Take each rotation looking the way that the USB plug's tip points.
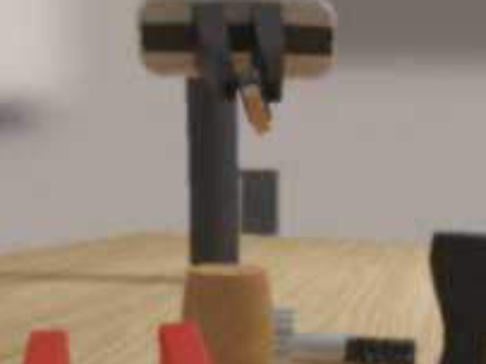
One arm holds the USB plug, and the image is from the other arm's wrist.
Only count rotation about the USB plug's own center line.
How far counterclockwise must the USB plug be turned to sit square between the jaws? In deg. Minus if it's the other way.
18.9
